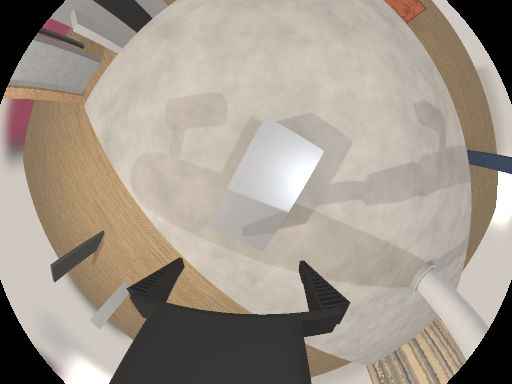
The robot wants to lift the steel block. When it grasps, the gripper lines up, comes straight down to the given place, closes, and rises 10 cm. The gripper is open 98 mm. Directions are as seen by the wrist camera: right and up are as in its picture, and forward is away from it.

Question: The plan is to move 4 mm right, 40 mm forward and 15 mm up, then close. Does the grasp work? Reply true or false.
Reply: false

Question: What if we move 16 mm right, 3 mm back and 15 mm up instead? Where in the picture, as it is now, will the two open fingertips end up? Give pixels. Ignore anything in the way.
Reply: [198, 249] and [320, 248]

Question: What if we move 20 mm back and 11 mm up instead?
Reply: [171, 259] and [307, 262]
